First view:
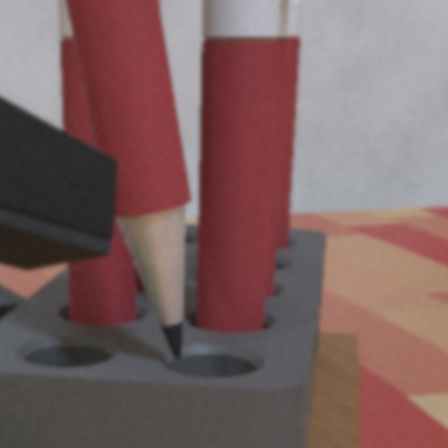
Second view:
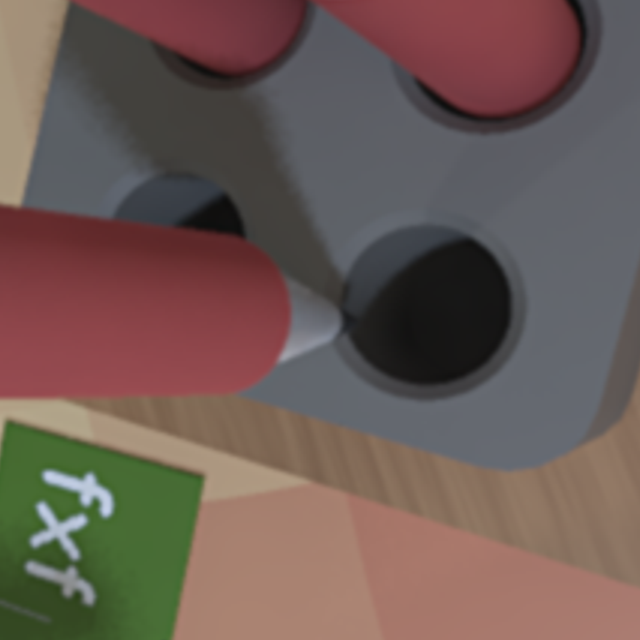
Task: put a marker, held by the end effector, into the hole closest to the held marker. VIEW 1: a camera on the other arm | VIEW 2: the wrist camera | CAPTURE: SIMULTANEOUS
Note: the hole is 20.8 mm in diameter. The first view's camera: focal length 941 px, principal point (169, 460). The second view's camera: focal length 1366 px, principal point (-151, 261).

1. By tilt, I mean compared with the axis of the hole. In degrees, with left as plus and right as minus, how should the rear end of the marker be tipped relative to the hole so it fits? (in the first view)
-11°

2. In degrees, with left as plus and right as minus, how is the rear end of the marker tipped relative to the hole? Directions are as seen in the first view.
+11°

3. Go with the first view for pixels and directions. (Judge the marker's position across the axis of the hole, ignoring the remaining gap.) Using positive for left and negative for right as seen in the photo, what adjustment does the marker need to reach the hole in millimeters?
-7.9 mm

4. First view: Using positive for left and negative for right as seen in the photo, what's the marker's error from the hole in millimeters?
+7.9 mm

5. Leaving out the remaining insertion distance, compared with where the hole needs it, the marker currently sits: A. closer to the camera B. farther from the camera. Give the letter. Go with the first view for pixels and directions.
A

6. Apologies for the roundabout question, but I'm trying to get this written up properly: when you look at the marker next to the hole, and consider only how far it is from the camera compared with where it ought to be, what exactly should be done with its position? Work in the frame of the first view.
Move it farther from the camera
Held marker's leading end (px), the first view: (177, 356)
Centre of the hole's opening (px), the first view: (212, 360)
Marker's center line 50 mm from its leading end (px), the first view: (135, 128)
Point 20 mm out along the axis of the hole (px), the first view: (214, 274)
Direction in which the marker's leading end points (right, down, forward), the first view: [0.18, 0.90, 0.41]
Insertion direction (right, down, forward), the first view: [-0.01, 0.91, 0.42]
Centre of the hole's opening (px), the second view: (421, 304)
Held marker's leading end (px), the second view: (350, 322)
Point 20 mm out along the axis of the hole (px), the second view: (383, 300)
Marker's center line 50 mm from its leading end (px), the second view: (136, 309)
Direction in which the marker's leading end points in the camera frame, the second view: [0.70, 0.06, 0.71]
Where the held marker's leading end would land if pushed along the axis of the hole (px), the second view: (354, 322)
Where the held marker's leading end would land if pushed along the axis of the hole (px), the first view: (177, 363)

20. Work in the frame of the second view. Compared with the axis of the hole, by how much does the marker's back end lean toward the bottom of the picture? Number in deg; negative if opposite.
-1

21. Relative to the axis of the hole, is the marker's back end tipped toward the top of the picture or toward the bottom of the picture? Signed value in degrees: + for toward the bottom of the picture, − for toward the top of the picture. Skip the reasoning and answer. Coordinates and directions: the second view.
-1

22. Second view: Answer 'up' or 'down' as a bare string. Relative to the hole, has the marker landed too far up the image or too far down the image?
down

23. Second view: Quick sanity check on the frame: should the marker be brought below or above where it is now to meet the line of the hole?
Above
